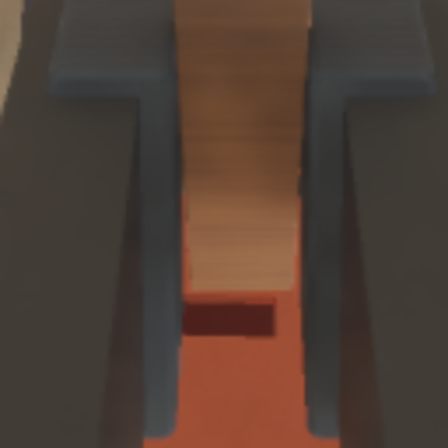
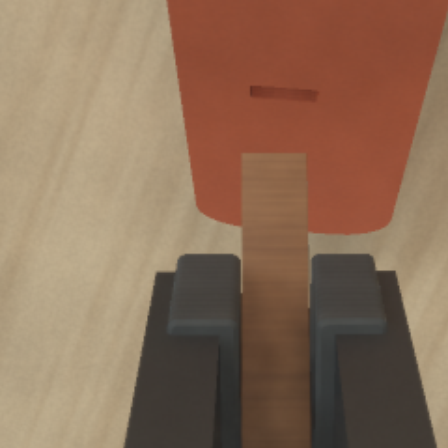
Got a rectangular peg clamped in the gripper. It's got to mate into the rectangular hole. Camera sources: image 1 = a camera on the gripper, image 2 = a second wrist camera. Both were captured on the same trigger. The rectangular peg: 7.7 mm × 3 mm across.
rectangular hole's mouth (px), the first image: [226, 315]
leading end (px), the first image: [241, 270]
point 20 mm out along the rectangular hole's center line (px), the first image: [249, 216]
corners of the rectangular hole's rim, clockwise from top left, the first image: [175, 293], [277, 296], [277, 337], [174, 334]
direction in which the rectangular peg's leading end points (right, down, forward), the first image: [0.00, 0.49, 0.87]
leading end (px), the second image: [274, 157]
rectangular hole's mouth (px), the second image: [284, 94]
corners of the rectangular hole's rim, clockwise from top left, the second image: [250, 85], [318, 90], [317, 102], [250, 97]
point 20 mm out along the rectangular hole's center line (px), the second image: [270, 251]
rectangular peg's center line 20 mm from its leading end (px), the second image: [275, 319]
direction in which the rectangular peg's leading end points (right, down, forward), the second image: [-0.01, -0.96, 0.30]
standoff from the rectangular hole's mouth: 8.1 mm
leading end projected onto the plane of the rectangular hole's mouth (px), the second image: [279, 95]
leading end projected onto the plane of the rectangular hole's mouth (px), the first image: [232, 308]
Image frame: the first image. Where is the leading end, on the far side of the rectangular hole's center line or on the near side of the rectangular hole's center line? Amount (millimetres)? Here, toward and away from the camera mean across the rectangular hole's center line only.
0.7 mm to the far side
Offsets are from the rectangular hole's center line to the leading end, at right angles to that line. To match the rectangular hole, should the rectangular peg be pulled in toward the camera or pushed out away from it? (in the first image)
Pulled in
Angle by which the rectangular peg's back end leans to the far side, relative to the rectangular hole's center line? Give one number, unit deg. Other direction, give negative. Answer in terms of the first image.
-1
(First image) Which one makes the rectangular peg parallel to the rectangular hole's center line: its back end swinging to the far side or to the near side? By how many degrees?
1° to the far side
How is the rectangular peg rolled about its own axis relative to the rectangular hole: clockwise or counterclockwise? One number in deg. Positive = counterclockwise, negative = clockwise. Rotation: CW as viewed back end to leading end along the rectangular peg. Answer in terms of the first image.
0
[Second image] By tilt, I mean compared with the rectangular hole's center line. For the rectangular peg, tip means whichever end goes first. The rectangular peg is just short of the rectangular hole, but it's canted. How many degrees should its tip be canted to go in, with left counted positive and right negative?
-5°
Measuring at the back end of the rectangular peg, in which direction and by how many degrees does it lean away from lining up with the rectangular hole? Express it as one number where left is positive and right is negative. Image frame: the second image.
-5°
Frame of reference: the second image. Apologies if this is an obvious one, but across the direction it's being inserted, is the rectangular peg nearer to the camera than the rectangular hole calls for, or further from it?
further
